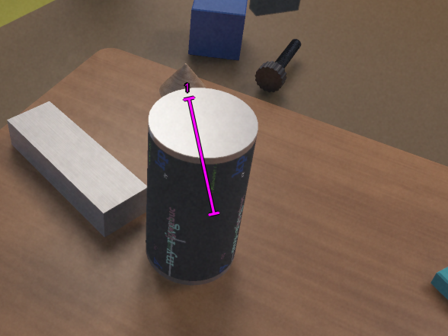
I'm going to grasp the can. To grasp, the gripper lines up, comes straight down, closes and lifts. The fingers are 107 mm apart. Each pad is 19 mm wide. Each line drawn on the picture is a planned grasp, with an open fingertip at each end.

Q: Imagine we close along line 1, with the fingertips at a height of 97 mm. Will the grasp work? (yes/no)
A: yes
